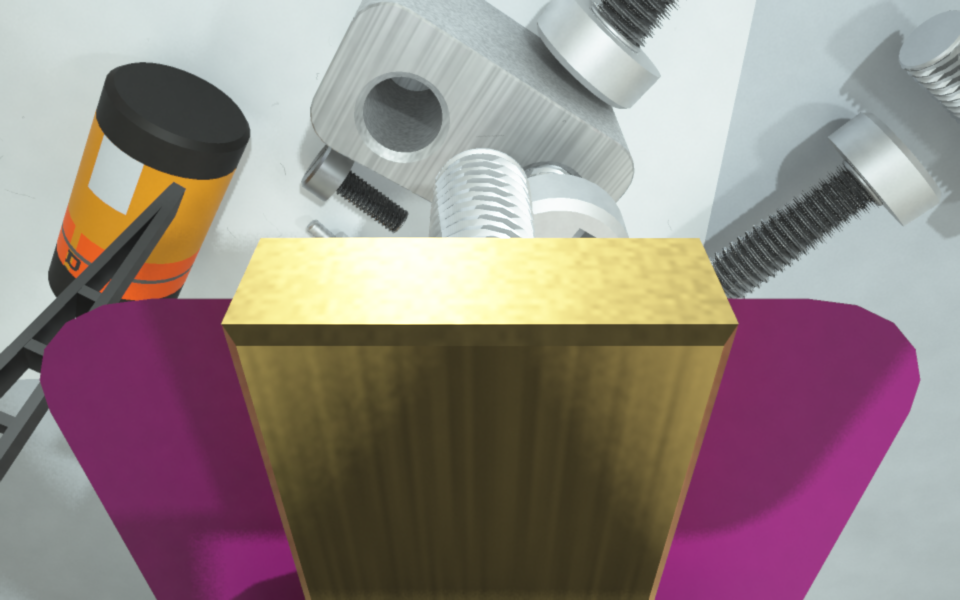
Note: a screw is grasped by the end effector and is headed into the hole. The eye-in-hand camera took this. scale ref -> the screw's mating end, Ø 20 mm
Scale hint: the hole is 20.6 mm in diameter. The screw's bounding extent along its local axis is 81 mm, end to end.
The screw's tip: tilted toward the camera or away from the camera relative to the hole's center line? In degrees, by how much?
Toward, 1°

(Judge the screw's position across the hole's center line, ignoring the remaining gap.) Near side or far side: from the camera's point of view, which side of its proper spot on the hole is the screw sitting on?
Near side

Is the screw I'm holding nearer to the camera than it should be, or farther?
It's nearer than it should be.

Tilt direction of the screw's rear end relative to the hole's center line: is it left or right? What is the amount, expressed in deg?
0°
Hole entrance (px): [402, 119]
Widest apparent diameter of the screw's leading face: 88 px
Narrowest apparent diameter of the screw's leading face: 78 px
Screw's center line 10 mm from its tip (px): [482, 216]
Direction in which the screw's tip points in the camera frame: [0.00, -0.62, 0.79]
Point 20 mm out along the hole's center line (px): [394, 153]
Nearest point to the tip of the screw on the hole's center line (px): [383, 204]
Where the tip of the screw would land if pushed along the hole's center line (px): [481, 107]
